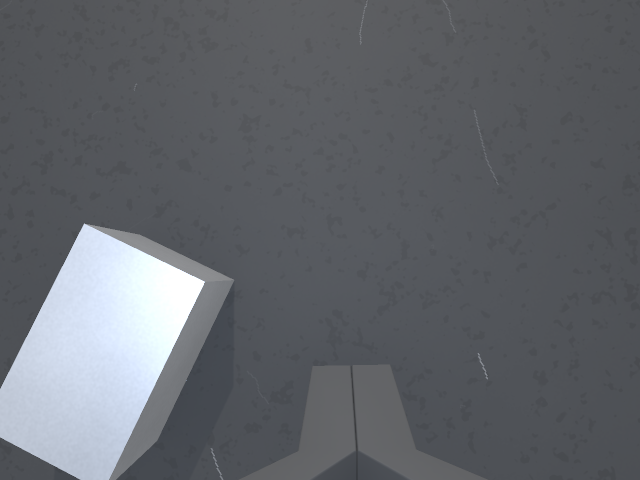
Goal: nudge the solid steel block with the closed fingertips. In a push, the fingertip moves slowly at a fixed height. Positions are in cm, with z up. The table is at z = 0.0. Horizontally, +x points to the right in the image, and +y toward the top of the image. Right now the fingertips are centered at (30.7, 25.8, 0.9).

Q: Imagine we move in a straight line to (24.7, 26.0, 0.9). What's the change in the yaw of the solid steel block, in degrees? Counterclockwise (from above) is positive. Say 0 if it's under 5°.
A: -37
